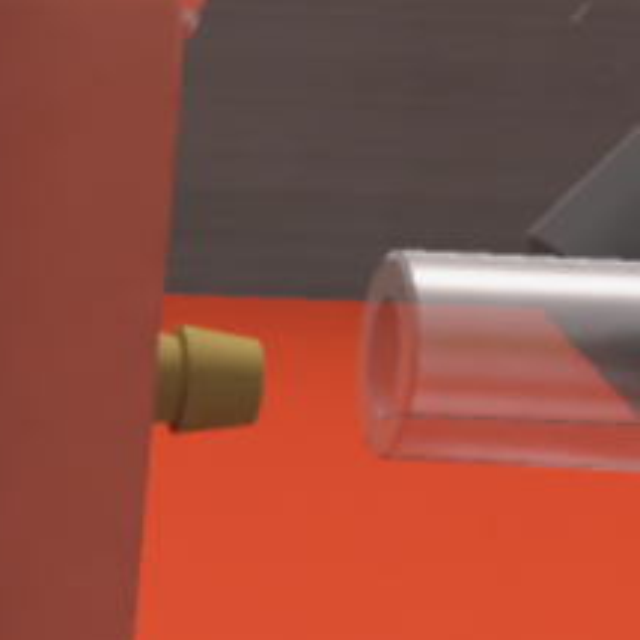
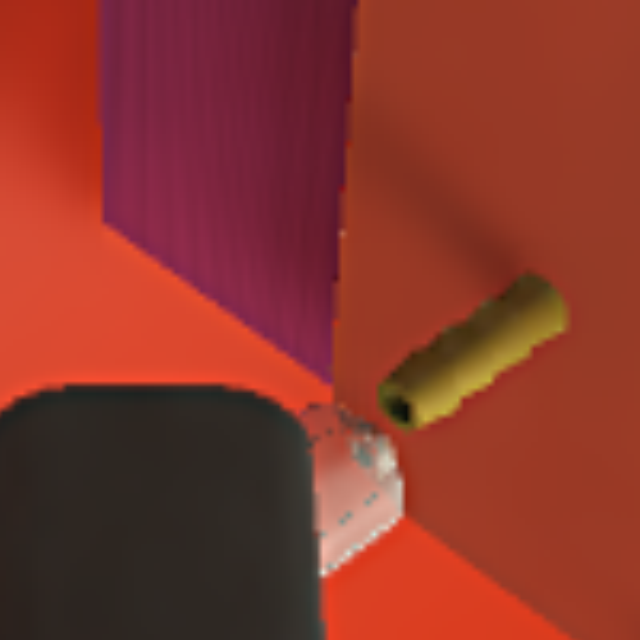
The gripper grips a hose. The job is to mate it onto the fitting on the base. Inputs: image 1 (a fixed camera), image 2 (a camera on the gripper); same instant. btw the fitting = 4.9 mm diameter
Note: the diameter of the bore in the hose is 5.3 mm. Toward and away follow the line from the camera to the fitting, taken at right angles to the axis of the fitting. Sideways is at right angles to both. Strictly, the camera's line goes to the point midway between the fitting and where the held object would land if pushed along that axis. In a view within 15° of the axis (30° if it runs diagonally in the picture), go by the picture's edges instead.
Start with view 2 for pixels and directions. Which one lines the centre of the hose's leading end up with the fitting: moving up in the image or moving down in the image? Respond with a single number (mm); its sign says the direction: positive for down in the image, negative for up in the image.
-1.3
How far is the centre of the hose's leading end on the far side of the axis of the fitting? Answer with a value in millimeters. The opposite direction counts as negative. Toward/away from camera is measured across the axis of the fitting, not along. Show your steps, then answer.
View 2: leading end at (353, 462), fitting at (397, 406)
View 1: leading end at (383, 355), fitting at (253, 383)
Let g be the gap along the axis, d the offset away from view 2's camera, and s the offset downward in view 2
s ≈ 1.3 mm
In view 2 it looks 4.5 mm out along the axis: 0.83 g + 0.55 d = 4.5
In view 1 it looks 5.7 mm out along the axis: 0.97 g - 0.21 d - 0.1 s = 5.7
Solving: g = 5.9 mm, d = -0.7 mm
Final answer: -0.7
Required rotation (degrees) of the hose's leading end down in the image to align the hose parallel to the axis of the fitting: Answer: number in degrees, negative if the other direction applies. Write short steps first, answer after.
Leading end at (353, 462)
10 mm back along its center line: (244, 541)
If it were straight, that would be at (244, 541)
The difference has a component of 0.0 px down in the image
At about 16.03 px/mm, that's 0.0 / 16.03 = 0.0 mm
Its tail end leans asin(0.0 / 10) = 0° that way
Final answer: 0
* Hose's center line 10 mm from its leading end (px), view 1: (602, 365)
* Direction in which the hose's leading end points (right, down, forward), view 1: [-1.00, -0.04, -0.08]
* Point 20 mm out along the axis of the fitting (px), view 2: (180, 562)
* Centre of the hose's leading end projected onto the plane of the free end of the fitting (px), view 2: (413, 418)
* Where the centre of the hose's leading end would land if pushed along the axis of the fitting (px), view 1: (256, 350)
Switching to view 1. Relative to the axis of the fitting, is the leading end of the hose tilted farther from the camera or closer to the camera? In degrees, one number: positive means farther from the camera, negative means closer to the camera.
0
